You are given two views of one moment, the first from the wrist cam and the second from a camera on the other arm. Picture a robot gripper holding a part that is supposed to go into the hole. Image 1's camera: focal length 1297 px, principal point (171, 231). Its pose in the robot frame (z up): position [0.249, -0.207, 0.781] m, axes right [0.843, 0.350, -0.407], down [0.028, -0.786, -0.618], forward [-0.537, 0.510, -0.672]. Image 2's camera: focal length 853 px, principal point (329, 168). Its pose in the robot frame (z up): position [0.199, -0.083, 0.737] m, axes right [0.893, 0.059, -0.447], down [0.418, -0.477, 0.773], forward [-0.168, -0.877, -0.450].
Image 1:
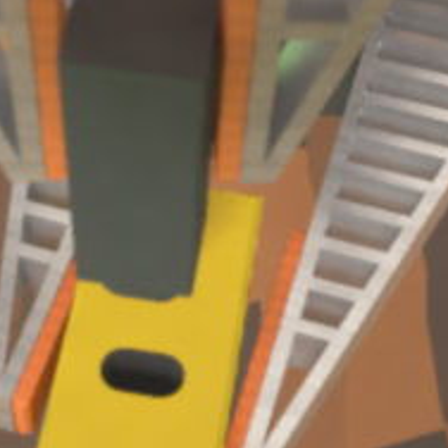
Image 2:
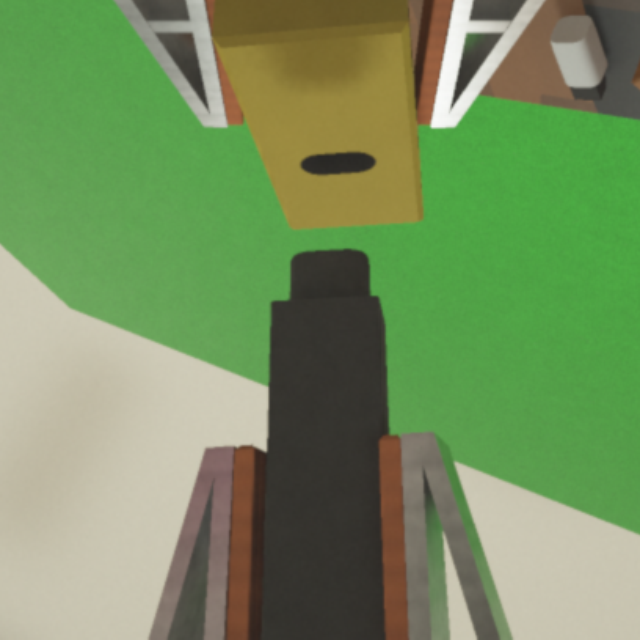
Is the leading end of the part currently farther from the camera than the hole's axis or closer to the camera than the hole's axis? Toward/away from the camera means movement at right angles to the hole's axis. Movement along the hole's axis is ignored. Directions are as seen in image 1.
Farther
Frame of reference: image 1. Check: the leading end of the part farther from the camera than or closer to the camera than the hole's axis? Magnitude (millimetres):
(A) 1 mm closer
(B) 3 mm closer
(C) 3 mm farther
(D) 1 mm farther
C
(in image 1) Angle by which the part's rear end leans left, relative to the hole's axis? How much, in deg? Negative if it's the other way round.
0
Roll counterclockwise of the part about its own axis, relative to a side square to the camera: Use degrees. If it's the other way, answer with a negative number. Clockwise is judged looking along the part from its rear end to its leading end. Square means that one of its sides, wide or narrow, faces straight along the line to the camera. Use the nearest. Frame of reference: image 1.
-11
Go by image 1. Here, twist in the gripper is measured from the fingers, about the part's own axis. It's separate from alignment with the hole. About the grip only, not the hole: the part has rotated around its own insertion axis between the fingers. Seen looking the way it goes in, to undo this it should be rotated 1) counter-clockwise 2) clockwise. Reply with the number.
1
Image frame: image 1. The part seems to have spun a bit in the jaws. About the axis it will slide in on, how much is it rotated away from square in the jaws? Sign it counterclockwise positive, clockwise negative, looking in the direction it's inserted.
-10°
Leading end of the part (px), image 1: (142, 279)
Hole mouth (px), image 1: (142, 372)
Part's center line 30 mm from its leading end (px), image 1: (141, 40)
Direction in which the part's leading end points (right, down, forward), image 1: [-0.02, 0.54, 0.84]
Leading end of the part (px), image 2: (329, 257)
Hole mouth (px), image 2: (338, 163)
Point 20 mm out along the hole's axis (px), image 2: (340, 359)
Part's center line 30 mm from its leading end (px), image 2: (332, 631)
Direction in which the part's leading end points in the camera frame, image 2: [-0.01, -0.88, 0.47]
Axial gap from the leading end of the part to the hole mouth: 11 mm
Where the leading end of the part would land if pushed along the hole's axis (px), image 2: (328, 150)
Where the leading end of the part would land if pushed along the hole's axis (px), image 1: (142, 343)
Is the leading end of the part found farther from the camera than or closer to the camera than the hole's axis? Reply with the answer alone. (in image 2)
Closer
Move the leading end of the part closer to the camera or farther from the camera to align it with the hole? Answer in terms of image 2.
Farther
